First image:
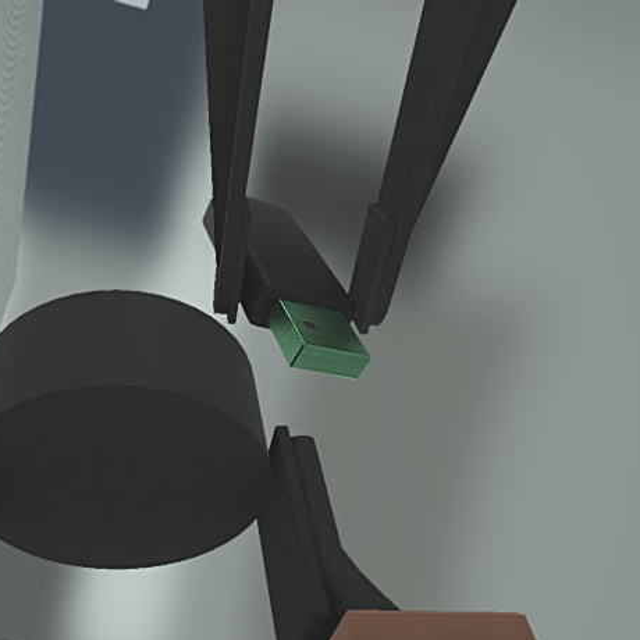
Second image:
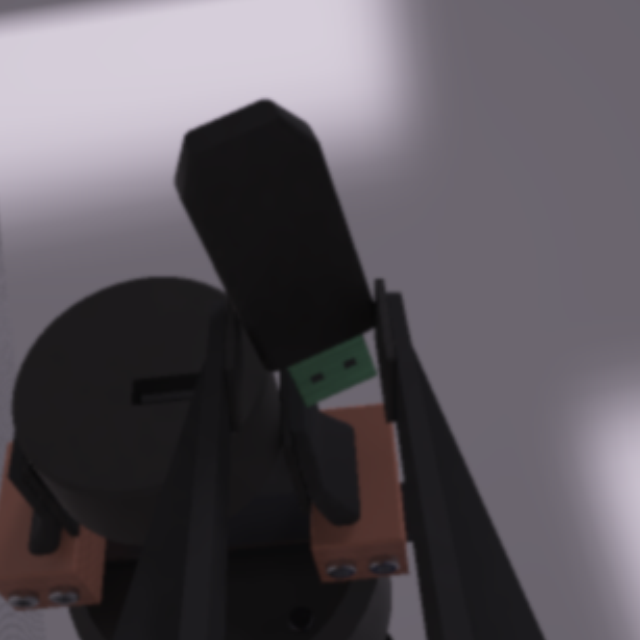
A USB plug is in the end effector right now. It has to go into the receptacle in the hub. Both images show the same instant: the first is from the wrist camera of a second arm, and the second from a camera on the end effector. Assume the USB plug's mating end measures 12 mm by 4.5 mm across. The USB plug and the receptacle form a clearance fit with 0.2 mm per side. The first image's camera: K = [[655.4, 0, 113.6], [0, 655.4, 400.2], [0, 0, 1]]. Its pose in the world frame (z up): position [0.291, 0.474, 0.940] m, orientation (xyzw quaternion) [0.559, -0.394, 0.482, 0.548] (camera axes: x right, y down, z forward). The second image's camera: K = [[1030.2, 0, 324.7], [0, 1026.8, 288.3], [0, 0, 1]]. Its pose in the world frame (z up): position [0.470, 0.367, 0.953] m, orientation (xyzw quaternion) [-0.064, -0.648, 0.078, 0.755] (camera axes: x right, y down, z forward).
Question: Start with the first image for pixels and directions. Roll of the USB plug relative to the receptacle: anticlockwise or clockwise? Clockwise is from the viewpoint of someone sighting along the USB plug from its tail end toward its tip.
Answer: Anticlockwise

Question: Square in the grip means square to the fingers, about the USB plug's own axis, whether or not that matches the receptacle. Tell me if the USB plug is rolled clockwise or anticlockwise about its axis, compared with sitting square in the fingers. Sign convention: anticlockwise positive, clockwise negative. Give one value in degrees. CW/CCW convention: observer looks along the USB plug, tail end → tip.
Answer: 17

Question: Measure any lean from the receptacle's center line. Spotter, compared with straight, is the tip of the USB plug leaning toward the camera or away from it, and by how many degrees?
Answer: Toward the camera, 3°

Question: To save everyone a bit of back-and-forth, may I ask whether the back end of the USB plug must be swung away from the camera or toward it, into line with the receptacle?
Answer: Toward

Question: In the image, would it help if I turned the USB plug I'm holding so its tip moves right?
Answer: No
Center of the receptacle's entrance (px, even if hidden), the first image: x=151, y=382
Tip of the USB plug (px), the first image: x=331, y=362
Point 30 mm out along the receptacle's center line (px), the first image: x=146, y=264
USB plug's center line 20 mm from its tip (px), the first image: x=288, y=290
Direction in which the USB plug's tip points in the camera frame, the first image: [0.12, 0.67, -0.74]
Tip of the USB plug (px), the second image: x=337, y=382
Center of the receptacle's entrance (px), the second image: x=170, y=388
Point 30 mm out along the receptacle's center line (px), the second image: x=117, y=272
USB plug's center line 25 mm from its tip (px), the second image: x=293, y=275
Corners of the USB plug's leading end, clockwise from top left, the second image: x=297, y=387, x=368, y=355, x=378, y=376, x=306, y=408
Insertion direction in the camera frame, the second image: [0.12, 0.60, 0.79]
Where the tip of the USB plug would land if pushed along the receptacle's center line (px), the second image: x=338, y=387
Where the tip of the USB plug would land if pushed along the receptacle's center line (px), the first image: x=333, y=369

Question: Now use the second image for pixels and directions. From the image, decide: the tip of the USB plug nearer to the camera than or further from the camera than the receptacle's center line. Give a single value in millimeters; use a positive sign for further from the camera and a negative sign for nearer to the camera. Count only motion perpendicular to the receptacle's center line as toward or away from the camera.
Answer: -9.8

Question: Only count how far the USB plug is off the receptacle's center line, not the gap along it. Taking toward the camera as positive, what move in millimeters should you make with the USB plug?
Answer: -9.8 mm
